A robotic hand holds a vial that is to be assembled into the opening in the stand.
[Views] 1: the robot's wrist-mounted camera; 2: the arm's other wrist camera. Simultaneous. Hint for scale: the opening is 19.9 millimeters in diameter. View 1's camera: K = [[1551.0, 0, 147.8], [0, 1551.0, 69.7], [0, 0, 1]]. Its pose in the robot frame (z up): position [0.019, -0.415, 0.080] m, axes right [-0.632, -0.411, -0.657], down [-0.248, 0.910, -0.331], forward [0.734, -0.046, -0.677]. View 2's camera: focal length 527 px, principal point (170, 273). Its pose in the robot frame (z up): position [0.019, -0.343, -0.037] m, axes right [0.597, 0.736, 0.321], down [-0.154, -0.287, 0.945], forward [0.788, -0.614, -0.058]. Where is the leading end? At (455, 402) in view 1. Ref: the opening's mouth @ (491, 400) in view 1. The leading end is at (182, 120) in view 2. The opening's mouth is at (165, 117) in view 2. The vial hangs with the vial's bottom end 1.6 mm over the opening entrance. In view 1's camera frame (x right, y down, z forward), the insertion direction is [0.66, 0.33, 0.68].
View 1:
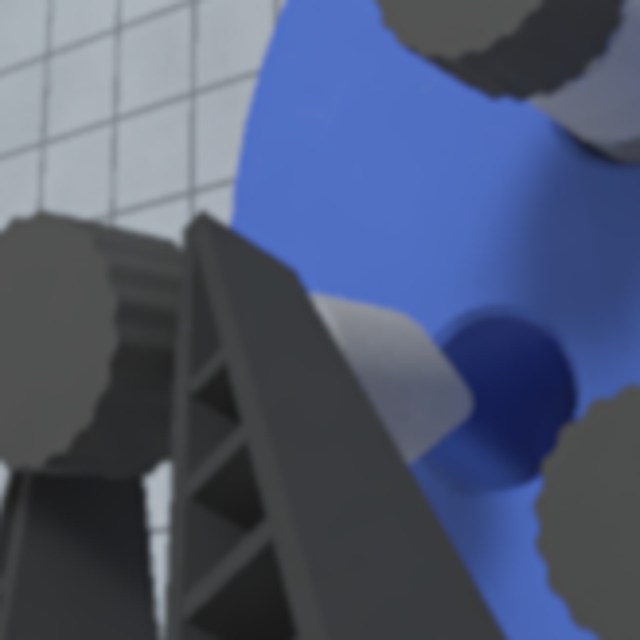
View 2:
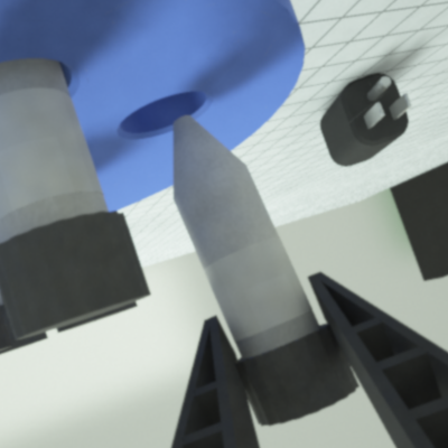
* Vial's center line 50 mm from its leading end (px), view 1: (153, 356)
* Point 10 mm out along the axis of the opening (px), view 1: (444, 382)
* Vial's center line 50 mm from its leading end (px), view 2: (275, 332)
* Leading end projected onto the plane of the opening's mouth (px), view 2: (179, 113)
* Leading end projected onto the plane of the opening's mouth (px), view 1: (463, 405)

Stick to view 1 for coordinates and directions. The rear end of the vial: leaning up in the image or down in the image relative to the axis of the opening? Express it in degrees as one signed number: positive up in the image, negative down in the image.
-6

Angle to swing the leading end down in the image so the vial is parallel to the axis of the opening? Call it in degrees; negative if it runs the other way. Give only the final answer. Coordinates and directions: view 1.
6

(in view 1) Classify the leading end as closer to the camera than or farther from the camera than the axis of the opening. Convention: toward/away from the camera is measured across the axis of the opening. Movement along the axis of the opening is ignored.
Farther

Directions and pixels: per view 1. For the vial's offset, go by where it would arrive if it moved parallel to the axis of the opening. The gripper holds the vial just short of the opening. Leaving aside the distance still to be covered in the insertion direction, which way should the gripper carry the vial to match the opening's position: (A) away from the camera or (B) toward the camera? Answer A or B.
B

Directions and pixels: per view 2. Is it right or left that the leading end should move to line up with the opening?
Left

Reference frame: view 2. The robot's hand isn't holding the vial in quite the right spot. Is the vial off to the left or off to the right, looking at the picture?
It's off to the right.
